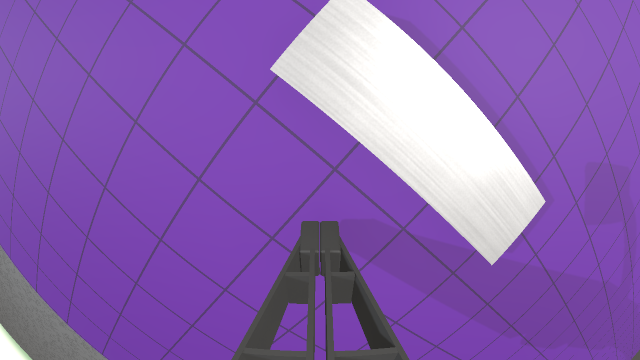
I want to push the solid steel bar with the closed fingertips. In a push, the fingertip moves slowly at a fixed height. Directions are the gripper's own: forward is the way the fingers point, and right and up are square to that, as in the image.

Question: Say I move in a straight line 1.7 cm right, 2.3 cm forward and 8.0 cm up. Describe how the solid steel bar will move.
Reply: It slides, and turns clockwise by about 30° (seen from above).

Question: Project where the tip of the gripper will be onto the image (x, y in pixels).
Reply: (365, 19)

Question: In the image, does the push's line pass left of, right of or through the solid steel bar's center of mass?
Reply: Left of it
